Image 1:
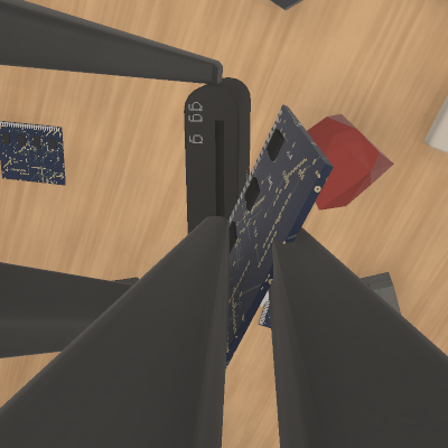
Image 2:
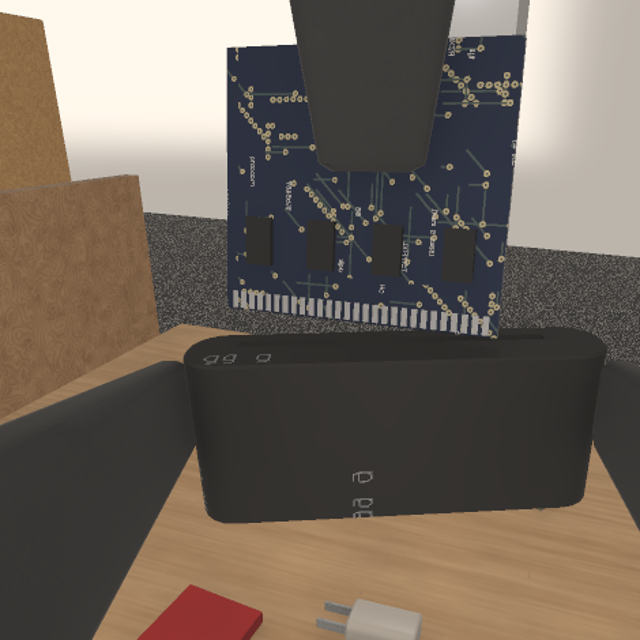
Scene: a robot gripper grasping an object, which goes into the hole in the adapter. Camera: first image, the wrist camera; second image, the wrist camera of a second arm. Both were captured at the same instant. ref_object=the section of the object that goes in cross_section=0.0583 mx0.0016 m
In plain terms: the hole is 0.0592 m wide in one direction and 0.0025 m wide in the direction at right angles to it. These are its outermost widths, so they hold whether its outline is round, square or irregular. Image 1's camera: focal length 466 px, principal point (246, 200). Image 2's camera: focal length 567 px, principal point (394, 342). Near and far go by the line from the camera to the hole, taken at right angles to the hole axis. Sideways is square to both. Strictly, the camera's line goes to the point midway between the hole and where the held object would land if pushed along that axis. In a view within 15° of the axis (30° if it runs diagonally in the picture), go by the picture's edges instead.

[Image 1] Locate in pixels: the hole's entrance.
(220, 218)
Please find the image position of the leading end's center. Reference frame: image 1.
(242, 197)
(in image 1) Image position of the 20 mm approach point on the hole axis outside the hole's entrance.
(207, 246)
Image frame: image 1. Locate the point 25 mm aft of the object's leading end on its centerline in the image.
(248, 236)
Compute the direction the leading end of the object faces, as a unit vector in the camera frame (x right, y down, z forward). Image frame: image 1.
[-0.07, -0.38, 0.92]
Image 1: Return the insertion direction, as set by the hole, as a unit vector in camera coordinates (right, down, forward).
[0.11, -0.32, 0.94]
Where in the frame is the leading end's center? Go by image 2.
(353, 321)
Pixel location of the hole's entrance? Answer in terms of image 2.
(394, 340)
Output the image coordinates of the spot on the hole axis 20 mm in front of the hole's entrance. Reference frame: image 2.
(394, 237)
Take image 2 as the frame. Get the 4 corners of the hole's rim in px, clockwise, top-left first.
(240, 341), (540, 334), (544, 338), (237, 346)
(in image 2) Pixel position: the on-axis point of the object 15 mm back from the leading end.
(356, 246)
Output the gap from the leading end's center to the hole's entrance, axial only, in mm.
1.6 mm
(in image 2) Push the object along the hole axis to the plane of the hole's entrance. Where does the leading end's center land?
(353, 328)
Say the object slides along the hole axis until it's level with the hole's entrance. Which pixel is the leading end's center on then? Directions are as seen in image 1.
(242, 195)
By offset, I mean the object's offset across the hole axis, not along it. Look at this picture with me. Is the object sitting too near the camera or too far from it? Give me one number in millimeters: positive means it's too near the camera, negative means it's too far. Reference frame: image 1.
+9.6 mm
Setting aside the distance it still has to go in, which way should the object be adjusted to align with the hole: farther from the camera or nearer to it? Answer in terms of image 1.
Farther
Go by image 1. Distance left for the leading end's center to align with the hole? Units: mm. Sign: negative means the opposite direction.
3.5
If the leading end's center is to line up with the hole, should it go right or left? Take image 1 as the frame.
Left
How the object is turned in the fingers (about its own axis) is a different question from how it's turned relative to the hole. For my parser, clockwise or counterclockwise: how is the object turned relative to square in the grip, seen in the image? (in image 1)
clockwise
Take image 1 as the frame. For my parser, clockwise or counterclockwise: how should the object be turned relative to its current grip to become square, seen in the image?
counterclockwise
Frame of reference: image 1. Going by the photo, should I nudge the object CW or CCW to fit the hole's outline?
Nudge it 23.4° CCW.
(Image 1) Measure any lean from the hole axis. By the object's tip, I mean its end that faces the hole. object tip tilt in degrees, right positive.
-10.7
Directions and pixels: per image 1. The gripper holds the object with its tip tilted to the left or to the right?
The tip is tilted to the left.
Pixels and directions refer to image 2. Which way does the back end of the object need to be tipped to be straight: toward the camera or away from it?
The back end needs to be tipped toward the camera.
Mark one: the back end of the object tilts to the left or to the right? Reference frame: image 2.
right
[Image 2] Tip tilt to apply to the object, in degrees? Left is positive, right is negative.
-3.4°
